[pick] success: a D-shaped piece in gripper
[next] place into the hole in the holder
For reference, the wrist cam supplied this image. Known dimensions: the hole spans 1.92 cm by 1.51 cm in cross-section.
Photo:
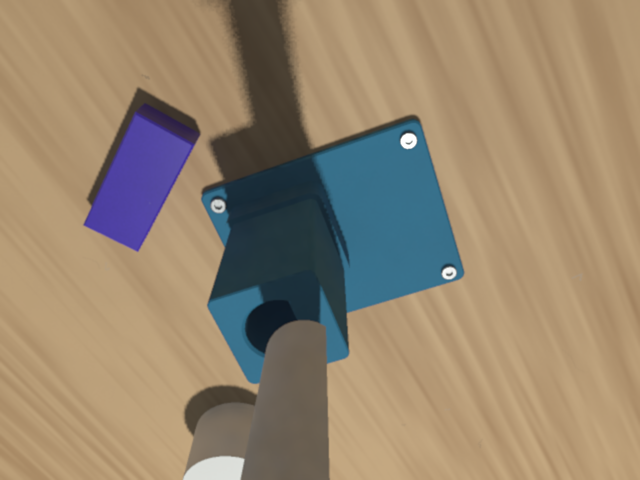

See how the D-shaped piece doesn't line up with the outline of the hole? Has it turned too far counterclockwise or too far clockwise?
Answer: clockwise
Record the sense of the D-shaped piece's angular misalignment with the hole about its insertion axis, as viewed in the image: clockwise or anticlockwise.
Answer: clockwise
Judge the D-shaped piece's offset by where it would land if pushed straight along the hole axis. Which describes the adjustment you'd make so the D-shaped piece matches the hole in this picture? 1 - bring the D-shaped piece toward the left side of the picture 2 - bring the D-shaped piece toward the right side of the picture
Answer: 1
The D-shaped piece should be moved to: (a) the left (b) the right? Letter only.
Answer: a
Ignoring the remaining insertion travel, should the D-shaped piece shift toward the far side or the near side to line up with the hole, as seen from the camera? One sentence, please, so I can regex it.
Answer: It should shift toward the far side.
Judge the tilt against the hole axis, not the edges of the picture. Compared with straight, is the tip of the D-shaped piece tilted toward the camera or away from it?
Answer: The tip is tilted 13° away from the camera.
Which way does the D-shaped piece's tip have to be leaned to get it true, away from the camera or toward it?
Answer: Toward
